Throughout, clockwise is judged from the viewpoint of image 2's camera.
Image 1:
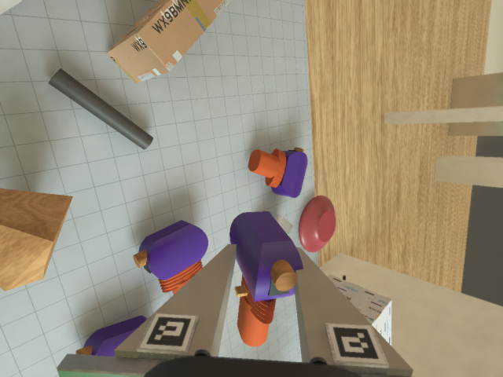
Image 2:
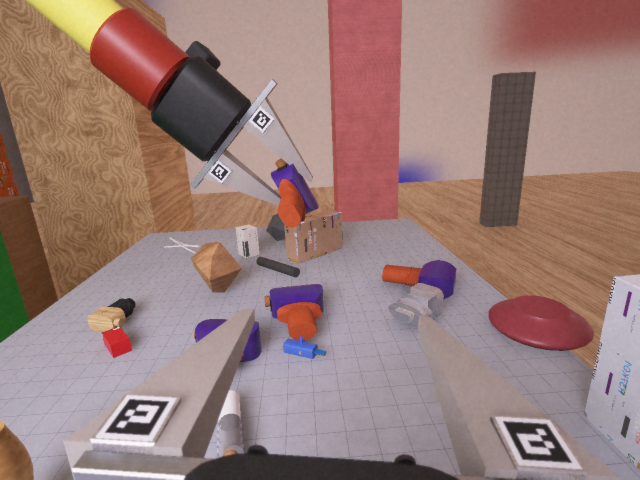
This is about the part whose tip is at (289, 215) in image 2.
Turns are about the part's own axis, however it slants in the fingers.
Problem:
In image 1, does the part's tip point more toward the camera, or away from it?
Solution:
away

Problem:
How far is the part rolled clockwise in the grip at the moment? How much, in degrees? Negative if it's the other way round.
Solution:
21
